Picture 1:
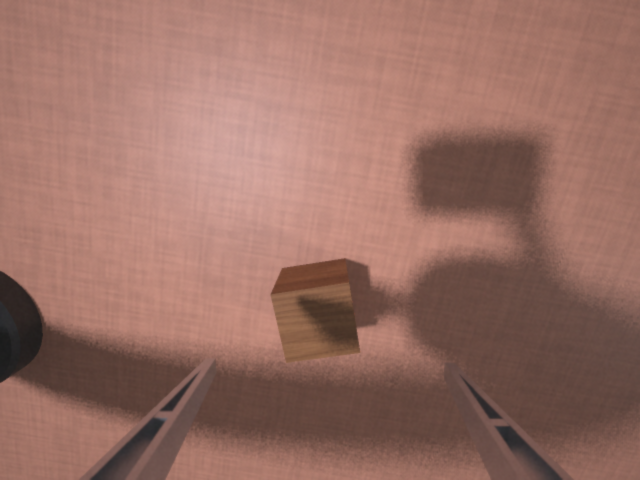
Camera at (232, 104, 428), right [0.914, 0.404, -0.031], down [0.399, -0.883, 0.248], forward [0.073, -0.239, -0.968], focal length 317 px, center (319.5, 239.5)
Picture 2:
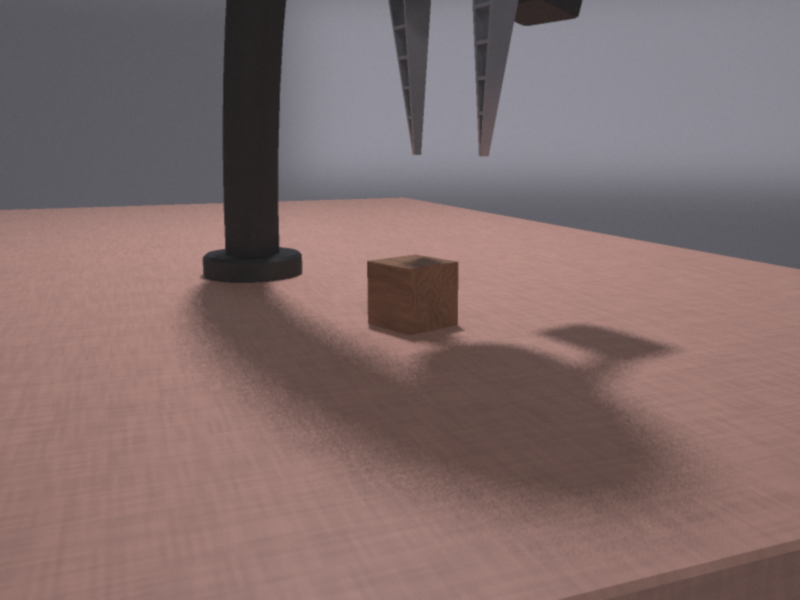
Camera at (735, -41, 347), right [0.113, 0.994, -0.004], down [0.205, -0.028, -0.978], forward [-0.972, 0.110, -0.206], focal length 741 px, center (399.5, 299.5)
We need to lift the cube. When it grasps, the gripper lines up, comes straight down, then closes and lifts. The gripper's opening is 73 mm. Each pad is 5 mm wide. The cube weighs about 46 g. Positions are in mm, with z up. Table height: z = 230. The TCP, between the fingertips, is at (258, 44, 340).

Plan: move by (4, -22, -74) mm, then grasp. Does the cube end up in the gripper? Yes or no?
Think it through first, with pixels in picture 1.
Open fingertips: (256, 316) and (385, 318)
Their height above the table: 36 mm
Way in: clear.
The fingers overlap it by 7 mm from their tips.
Width at the pads: 43 mm
Once gripped, the pads press on it about 10° from head-on.
Weight: about 46 g
Center of mass: (317, 306), 1 mm horizontally from the middle of where it's gripped
The pads can hold that.
Answer: Yes

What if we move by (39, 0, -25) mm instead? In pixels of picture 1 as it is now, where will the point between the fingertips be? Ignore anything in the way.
(416, 363)

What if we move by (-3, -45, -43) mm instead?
(285, 381)

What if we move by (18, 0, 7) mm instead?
(382, 402)

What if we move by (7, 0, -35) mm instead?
(343, 321)

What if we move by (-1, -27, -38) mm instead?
(301, 360)

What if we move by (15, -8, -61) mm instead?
(349, 315)

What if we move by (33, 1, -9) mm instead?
(415, 384)

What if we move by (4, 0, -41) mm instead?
(336, 312)
